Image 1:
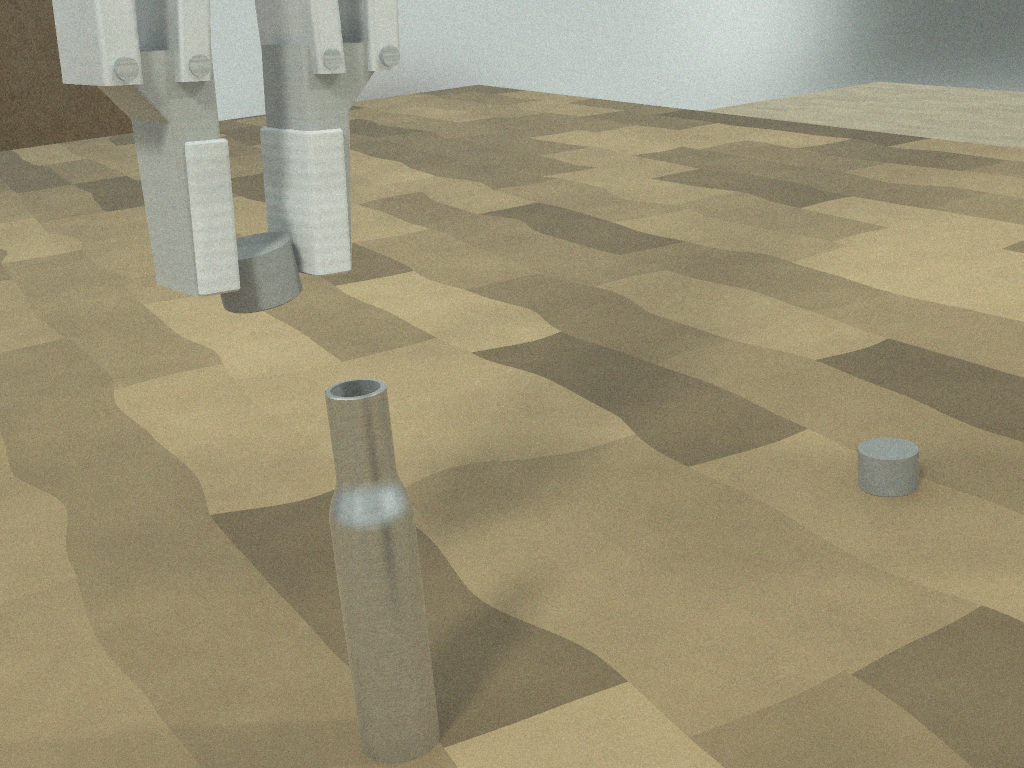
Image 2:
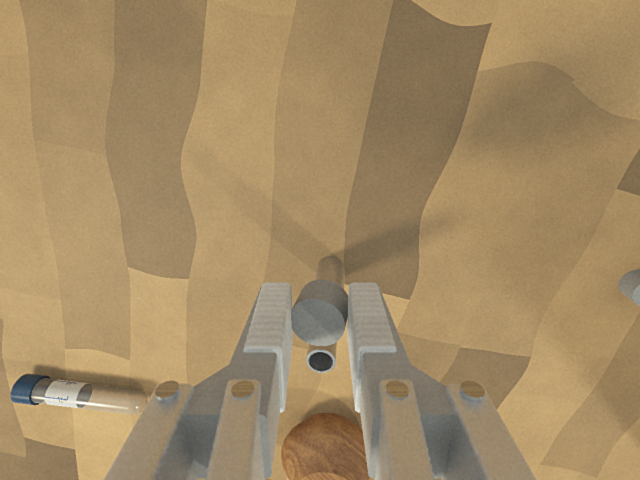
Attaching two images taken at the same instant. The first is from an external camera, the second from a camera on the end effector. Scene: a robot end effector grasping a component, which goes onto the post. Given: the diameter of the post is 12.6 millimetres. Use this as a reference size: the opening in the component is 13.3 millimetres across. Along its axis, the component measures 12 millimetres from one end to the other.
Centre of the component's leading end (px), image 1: (263, 298)
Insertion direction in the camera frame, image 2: [0.08, -0.39, 0.92]
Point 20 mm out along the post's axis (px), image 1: (343, 293)
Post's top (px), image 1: (355, 388)
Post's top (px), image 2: (320, 361)
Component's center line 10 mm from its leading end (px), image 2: (318, 318)
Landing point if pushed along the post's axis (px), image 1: (271, 351)
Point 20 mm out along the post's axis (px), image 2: (316, 400)
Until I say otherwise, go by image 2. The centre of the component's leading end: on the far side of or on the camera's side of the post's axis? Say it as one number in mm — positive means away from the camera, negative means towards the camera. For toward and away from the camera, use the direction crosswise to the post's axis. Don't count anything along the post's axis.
-38
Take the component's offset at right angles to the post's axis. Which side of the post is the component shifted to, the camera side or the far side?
The camera side, 38 mm.
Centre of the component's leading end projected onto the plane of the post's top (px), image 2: (326, 283)
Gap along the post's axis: 13 mm
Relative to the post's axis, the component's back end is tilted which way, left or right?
Left
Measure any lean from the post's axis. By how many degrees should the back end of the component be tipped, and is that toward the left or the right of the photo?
8°, toward the right.
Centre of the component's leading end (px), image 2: (324, 301)
